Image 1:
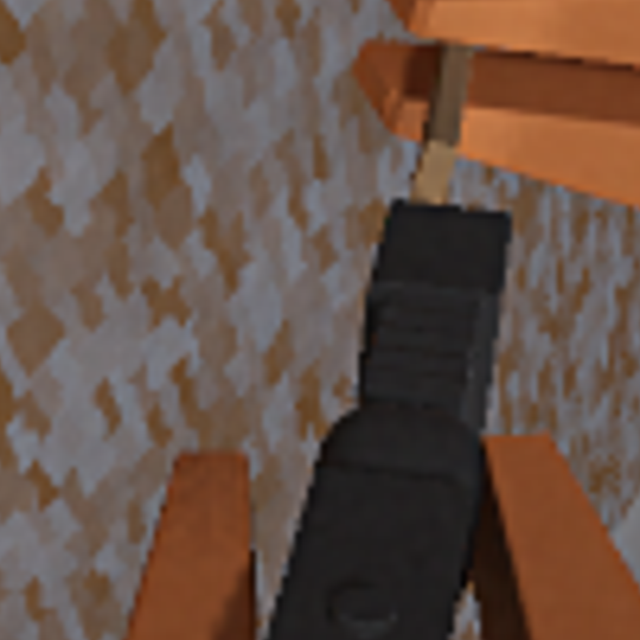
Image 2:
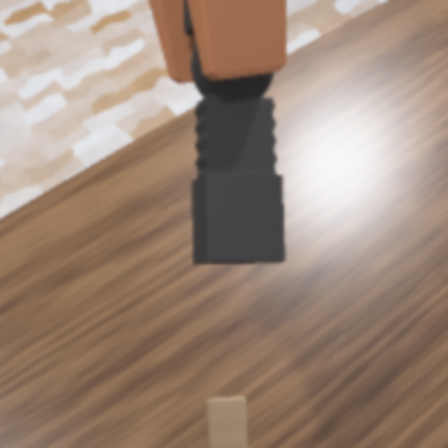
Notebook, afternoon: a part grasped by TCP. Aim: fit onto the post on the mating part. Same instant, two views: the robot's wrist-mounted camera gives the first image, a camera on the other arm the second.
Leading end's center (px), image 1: (443, 278)
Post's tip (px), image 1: (433, 175)
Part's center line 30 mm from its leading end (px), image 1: (386, 555)
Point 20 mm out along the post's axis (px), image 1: (408, 319)
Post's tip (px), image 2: (225, 399)
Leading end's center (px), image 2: (238, 263)
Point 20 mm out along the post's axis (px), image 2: (219, 247)
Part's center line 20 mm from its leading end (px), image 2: (234, 110)
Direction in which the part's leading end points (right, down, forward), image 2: [0.02, 1.00, -0.10]
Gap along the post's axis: 17.8 mm
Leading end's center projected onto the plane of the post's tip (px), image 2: (243, 400)
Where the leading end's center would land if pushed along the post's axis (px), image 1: (462, 154)
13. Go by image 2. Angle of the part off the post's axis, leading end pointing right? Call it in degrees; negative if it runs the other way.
-1
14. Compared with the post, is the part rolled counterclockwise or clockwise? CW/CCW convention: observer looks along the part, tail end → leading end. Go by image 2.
Counterclockwise
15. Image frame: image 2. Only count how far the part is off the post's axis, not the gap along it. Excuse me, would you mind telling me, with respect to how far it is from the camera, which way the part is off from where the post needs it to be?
Too near the camera
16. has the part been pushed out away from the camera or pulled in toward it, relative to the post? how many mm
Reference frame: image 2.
pulled in toward the camera, 1.2 mm
